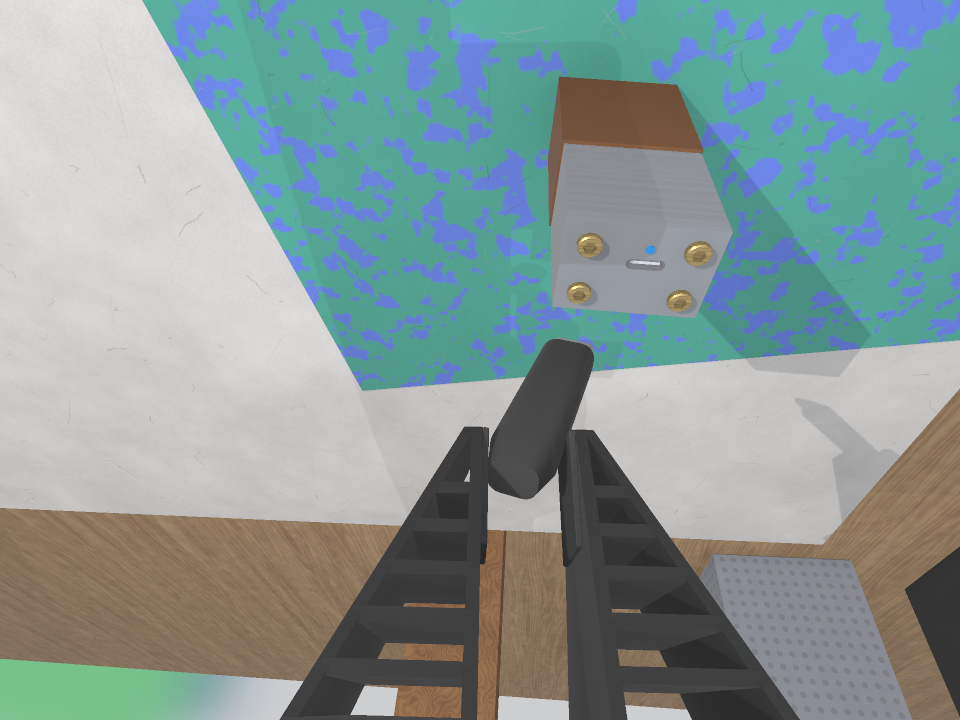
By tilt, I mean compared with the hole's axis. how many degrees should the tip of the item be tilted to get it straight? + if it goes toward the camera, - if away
+24°

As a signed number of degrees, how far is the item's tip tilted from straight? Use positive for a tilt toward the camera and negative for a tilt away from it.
-24°

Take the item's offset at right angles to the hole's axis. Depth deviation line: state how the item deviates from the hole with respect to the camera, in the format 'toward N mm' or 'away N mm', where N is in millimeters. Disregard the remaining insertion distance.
away 4.4 mm

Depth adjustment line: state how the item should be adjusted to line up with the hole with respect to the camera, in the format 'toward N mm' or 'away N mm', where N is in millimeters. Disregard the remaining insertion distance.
toward 4.4 mm

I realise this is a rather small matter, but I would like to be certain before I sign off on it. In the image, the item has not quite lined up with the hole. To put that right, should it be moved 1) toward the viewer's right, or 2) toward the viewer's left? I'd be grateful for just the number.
1

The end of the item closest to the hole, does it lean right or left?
It leans right.

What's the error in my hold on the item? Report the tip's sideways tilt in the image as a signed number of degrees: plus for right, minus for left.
9°

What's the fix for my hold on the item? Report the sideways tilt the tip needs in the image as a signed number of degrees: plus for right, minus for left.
-9°
